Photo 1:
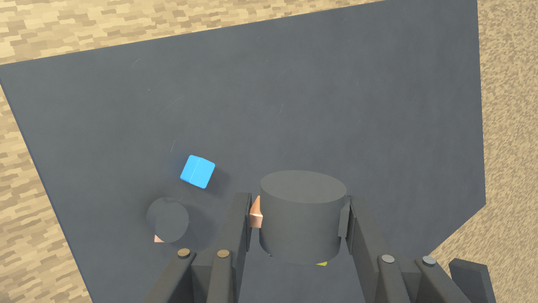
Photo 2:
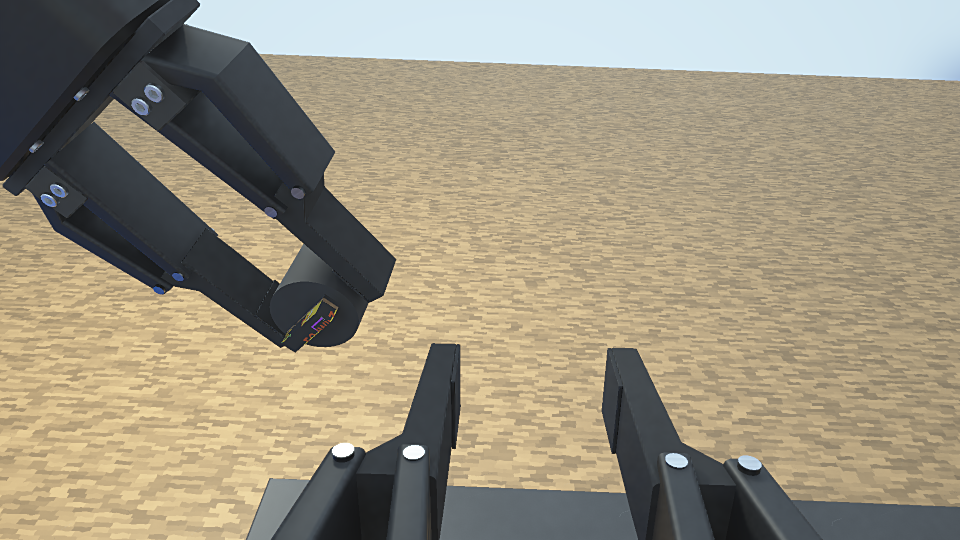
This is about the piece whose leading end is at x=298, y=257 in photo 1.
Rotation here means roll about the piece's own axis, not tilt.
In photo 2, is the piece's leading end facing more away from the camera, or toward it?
toward
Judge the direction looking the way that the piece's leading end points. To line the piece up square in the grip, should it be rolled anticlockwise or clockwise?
anticlockwise
